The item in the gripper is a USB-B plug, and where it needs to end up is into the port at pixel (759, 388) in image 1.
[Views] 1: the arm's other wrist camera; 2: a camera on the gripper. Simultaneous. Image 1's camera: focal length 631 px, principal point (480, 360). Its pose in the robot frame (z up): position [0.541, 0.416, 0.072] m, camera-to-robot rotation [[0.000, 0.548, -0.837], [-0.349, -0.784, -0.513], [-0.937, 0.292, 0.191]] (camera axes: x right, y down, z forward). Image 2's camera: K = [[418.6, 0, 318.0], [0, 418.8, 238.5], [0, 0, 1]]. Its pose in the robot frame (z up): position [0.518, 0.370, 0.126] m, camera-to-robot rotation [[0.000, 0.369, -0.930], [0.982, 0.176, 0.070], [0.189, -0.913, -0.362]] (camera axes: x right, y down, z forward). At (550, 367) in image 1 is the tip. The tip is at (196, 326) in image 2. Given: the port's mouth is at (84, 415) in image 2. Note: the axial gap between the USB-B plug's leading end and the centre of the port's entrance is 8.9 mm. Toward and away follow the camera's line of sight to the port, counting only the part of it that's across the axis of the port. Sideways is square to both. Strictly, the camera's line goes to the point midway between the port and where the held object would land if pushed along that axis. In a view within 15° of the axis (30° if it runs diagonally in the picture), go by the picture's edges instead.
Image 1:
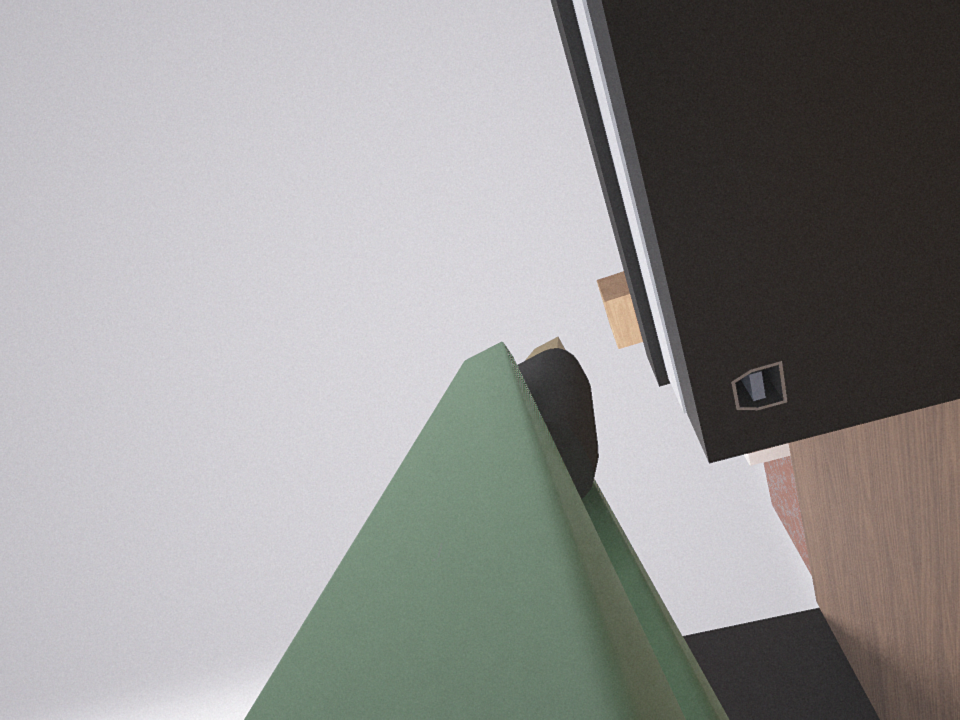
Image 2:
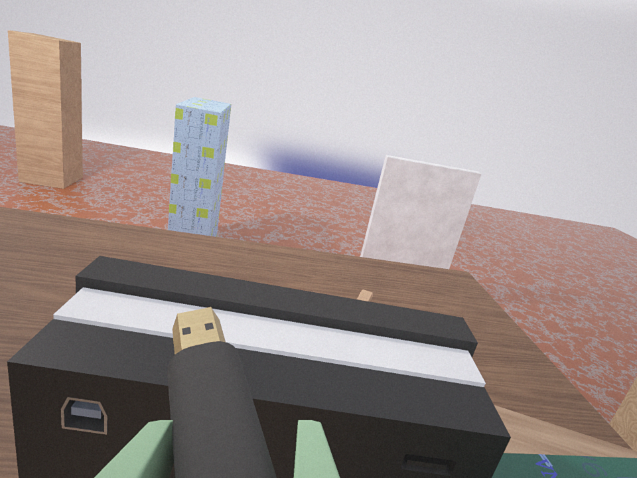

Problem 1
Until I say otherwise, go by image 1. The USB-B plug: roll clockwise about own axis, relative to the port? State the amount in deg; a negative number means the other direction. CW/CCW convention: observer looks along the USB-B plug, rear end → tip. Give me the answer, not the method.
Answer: -11
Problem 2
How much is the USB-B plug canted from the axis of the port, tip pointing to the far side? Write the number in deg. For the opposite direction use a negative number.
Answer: 21
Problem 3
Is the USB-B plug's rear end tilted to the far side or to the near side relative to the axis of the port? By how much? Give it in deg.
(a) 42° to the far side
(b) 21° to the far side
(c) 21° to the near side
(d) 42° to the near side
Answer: c
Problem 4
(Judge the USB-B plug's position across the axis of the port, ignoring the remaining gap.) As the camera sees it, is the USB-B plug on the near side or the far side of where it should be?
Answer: the near side
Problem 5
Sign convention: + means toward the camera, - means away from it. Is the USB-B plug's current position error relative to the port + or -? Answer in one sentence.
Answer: The error is +.
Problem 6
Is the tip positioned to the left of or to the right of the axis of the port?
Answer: left
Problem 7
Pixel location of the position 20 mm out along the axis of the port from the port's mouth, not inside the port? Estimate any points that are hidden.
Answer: (805, 462)
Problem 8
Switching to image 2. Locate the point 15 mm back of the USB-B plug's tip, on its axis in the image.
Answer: (207, 386)
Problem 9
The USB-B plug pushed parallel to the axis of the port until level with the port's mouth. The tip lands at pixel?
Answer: (209, 301)
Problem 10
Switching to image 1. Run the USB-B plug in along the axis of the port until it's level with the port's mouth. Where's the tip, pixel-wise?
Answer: (545, 339)
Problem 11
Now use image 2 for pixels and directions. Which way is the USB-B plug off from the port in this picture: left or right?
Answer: right
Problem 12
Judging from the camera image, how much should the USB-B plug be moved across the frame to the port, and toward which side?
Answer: 10 mm toward the left
